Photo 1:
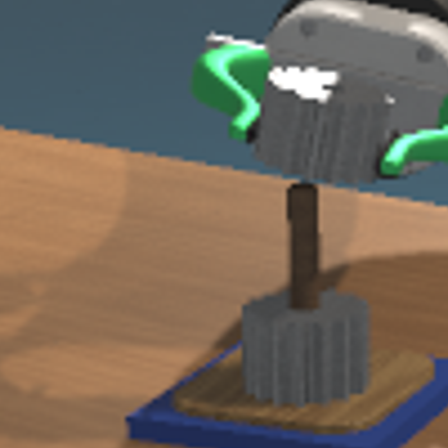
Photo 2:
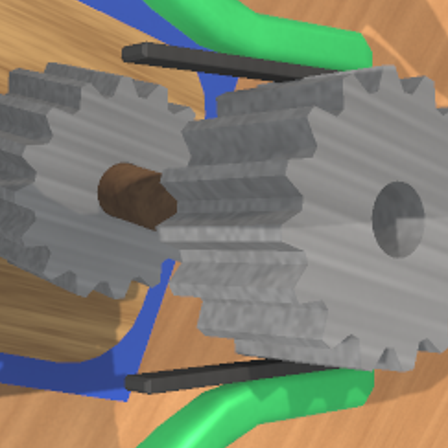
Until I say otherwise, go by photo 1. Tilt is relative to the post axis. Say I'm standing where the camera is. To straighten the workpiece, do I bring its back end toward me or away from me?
Away
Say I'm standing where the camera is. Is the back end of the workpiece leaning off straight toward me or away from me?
Toward
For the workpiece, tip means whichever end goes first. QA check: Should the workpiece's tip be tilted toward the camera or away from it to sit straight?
The tip should be tilted 2° toward the camera.
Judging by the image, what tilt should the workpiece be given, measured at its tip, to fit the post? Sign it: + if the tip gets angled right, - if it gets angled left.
12°
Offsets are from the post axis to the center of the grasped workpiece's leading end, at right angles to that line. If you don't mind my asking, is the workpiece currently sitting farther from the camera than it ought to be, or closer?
farther
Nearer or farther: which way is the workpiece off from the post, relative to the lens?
Farther
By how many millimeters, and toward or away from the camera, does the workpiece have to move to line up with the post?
2.1 mm toward the camera.
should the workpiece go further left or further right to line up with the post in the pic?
further left
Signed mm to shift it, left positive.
3.2 mm
